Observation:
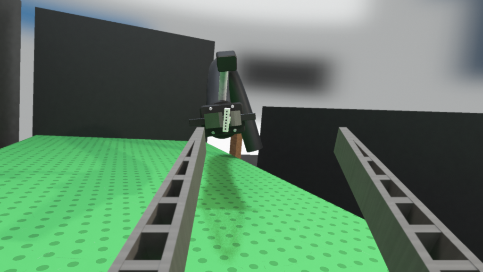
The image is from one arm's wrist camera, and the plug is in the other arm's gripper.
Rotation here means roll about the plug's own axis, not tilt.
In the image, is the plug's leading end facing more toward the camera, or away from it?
Toward
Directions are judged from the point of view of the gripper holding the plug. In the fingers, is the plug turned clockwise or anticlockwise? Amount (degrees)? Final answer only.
Anticlockwise, 11°
